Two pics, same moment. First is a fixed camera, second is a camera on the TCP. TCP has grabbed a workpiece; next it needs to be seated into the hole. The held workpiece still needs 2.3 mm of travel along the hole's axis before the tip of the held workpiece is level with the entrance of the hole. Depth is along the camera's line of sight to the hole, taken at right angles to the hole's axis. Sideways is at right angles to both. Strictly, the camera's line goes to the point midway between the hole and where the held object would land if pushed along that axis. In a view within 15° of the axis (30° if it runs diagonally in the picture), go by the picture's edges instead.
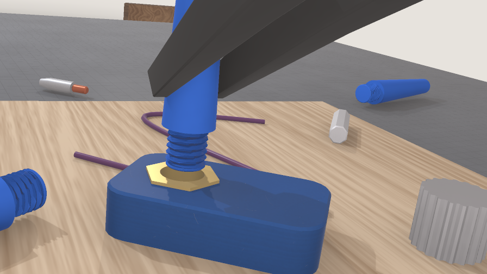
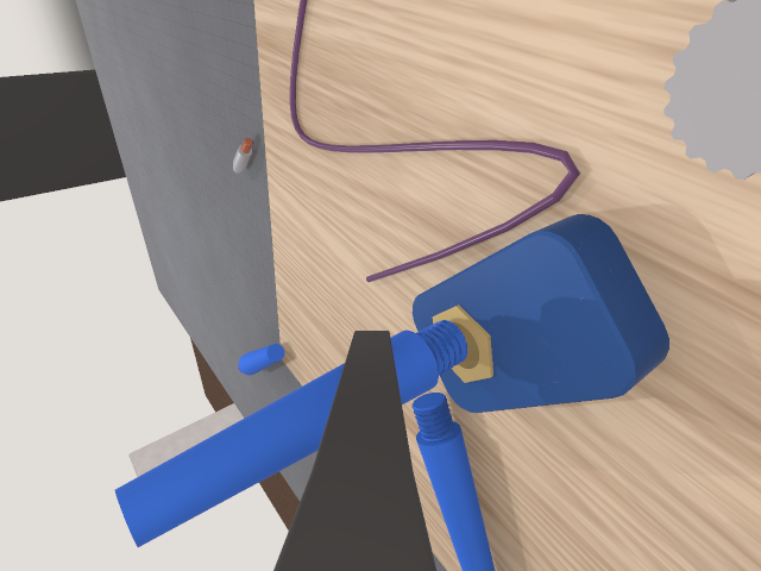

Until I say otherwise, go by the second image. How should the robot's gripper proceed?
Shift the workpiece 2.9 mm toward the bottom of the picture. Then guide it straight in.
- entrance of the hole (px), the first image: (182, 172)
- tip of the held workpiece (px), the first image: (185, 165)
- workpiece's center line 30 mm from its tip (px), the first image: (192, 89)
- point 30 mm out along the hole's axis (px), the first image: (189, 97)
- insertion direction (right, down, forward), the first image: [-0.11, 0.95, 0.29]
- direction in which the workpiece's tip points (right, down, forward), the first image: [-0.11, 0.95, 0.29]
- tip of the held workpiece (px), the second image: (451, 340)
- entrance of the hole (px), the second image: (460, 345)
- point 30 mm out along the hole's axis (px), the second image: (392, 384)
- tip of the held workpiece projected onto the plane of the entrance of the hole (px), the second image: (456, 337)
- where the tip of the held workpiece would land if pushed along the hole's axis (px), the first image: (184, 170)
